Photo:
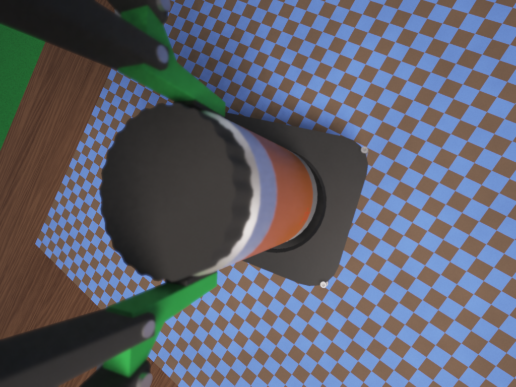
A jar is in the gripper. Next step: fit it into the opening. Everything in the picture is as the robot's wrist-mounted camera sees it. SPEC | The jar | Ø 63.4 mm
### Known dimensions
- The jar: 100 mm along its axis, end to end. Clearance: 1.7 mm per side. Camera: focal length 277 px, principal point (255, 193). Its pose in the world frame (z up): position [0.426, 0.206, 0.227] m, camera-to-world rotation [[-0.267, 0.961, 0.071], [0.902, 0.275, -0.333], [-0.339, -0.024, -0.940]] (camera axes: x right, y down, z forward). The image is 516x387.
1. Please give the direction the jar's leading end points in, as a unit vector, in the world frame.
[-0.03, 0.09, -0.99]
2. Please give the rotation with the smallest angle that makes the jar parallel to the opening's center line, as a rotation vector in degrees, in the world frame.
[-5, -2, 0]
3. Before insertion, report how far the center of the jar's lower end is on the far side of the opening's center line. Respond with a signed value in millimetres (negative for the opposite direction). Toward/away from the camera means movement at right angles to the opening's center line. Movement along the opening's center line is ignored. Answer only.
0
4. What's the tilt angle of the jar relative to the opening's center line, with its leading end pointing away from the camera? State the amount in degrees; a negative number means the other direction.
-6
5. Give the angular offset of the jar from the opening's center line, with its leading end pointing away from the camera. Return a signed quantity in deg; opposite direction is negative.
-6
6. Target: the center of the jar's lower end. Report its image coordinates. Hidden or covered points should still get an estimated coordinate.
(270, 195)
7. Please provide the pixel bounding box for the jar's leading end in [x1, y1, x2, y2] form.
[231, 151, 314, 240]
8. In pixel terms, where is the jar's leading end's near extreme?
(314, 196)
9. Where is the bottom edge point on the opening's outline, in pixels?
(271, 249)
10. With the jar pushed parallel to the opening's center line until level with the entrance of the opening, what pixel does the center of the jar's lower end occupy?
(272, 195)
